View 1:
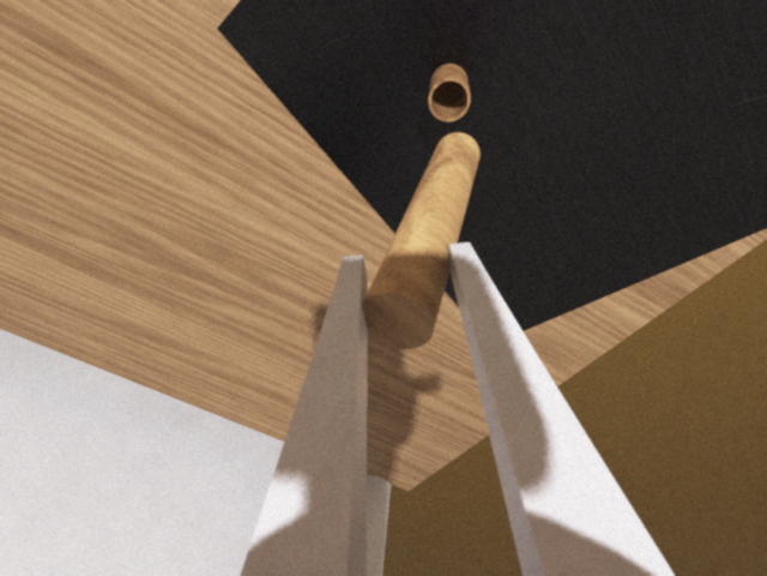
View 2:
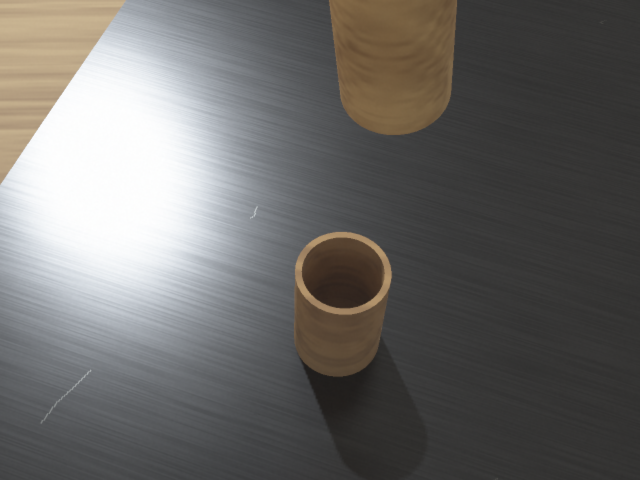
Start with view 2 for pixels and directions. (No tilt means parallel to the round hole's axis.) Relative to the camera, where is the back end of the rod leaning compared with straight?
Toward the camera
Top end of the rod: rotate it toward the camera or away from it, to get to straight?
Away
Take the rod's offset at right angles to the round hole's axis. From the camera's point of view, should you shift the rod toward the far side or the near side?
The far side
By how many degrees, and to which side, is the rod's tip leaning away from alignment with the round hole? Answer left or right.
6 degrees, right
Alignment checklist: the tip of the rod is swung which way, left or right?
right
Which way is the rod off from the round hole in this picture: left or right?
right
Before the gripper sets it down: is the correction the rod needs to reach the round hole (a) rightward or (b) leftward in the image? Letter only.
b
